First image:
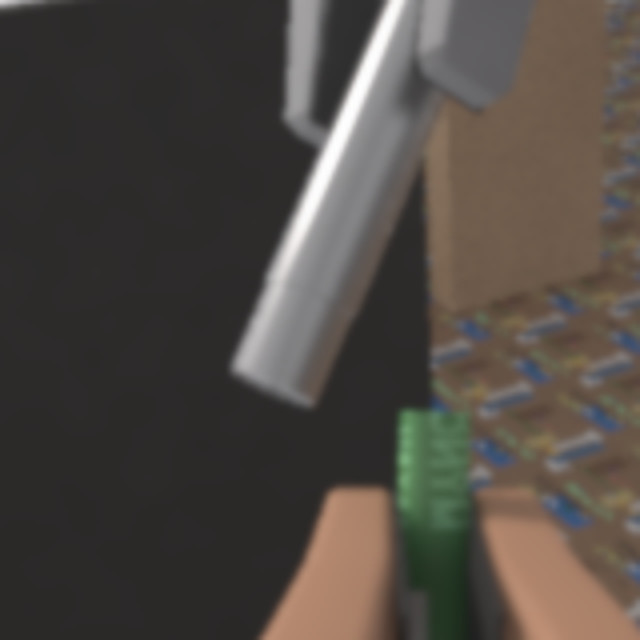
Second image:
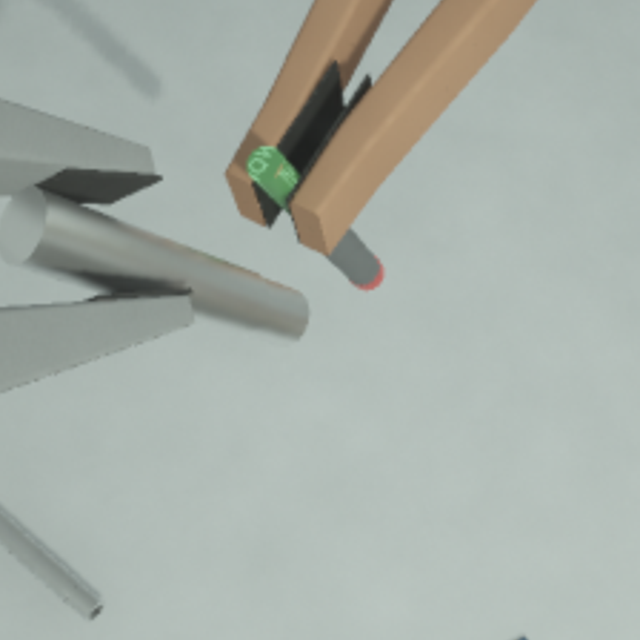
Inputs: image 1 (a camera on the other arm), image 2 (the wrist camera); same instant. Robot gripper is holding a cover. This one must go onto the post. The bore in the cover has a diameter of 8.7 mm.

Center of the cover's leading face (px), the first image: [272, 390]
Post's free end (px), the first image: [436, 411]
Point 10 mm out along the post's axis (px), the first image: [437, 324]
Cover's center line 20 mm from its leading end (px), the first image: [329, 256]
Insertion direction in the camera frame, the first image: [-0.01, 1.00, 0.06]
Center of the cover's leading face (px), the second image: [286, 318]
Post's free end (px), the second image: [264, 164]
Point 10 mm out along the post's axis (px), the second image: [250, 148]
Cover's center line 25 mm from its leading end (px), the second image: [201, 289]
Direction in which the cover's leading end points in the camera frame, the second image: [0.50, 0.26, 0.83]
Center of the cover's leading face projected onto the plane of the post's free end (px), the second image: [290, 320]
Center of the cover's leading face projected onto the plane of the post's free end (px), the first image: [272, 408]

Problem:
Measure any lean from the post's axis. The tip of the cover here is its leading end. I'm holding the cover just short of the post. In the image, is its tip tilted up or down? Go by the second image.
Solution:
Down

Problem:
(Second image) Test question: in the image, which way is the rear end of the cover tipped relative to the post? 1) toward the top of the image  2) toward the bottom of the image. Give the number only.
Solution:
1

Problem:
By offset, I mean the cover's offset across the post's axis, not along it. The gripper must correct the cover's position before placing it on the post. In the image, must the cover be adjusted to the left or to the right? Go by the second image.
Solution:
To the left

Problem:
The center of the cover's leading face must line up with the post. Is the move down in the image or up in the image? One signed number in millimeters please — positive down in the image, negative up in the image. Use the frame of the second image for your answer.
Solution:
-33.4

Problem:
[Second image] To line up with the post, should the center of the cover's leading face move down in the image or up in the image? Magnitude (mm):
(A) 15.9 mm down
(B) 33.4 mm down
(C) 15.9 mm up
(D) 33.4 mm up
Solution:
D

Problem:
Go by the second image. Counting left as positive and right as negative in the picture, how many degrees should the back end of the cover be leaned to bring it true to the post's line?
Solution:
-23°
